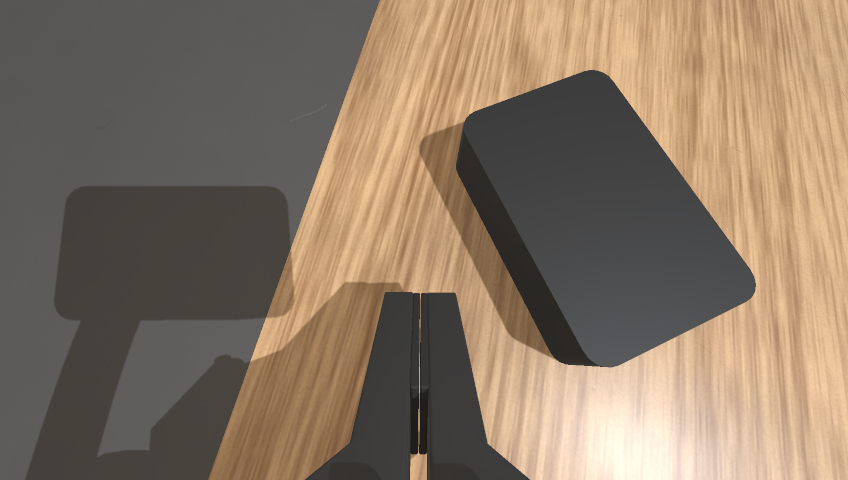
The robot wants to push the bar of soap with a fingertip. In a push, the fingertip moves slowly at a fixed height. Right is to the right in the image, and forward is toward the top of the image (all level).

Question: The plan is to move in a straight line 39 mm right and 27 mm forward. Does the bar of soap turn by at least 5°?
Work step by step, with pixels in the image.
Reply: The push goes from (420, 324) to (555, 230).
In the image, it goes mostly right.
The center of mass is at (581, 213). Projected to the push's height, it's at (592, 204).
The push's line passes through the center of mass.
Pushing right, through the center of mass, slides it with almost no turn.
Answer: No.

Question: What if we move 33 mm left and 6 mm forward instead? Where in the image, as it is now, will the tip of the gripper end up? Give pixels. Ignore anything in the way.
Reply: (300, 300)

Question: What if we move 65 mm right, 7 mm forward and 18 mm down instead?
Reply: (620, 307)
